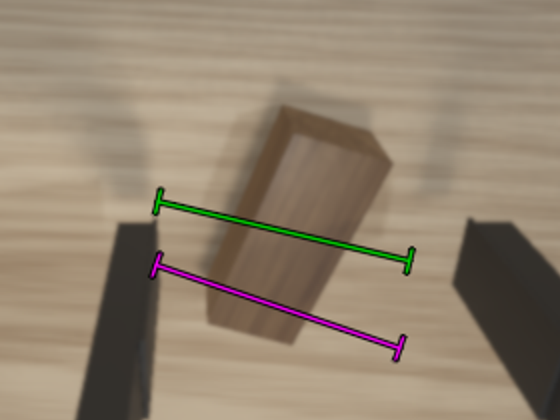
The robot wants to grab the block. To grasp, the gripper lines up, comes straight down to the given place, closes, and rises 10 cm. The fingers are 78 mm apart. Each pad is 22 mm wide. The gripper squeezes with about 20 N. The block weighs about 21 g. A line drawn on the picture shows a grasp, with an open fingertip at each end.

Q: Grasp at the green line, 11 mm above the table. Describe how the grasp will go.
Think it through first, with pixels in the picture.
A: Open fingertips: (158, 201) and (409, 261)
Way in: clear.
The fingers overlap it by 8 mm from their tips.
Width at the pads: 28 mm
Once gripped, the pads press on it head-on.
Weight: about 21 g
Center of mass: (287, 229), 0 mm horizontally from the middle of where it's gripped
The pads can hold that.
Answer: It's held firmly, and lifts cleanly.
